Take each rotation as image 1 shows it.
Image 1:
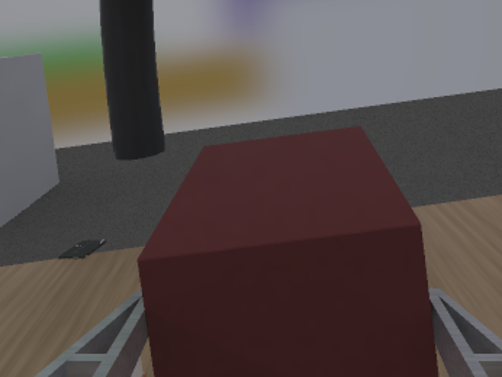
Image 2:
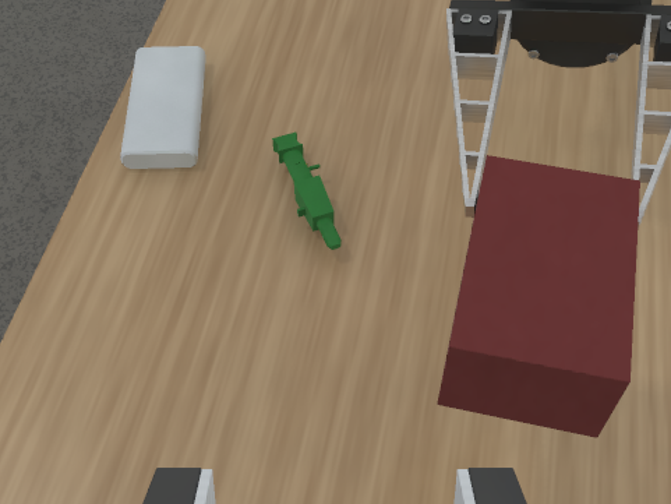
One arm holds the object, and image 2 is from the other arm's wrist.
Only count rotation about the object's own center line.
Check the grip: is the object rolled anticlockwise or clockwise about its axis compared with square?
anticlockwise
